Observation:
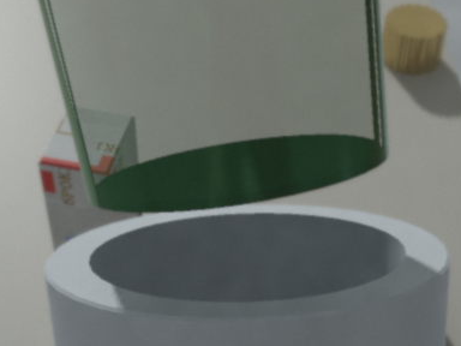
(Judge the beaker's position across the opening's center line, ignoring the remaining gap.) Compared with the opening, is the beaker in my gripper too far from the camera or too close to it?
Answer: It's too close to the camera.
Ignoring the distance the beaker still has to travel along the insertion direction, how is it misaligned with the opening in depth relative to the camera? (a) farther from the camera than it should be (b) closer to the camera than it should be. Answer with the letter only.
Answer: b
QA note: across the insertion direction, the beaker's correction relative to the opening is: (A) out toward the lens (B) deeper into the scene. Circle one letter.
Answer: B
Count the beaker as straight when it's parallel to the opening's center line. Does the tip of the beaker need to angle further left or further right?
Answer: Further left
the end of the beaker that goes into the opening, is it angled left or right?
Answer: right
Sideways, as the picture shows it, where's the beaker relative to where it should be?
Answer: Too far left
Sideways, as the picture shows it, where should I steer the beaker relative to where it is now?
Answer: Further right
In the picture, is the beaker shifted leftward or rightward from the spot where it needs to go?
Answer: It's shifted leftward.
